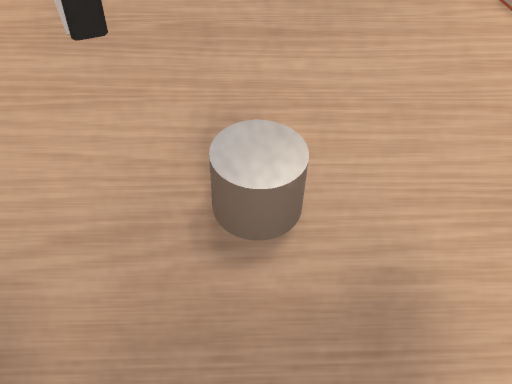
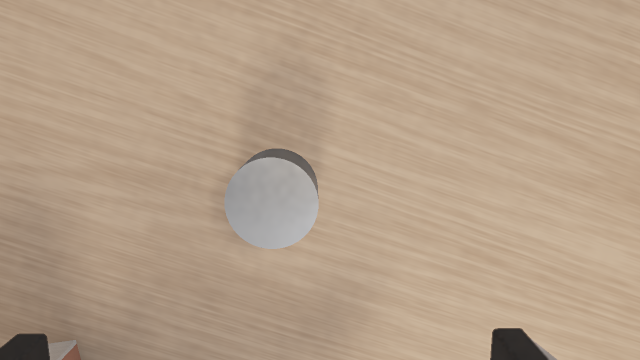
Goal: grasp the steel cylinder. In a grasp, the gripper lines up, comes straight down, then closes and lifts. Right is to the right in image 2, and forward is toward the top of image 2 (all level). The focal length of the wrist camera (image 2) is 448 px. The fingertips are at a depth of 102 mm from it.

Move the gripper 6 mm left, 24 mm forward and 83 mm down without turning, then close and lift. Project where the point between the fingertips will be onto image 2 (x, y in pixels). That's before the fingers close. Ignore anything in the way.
[274, 183]

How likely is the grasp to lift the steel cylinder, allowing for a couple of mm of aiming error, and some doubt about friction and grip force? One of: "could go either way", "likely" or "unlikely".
likely
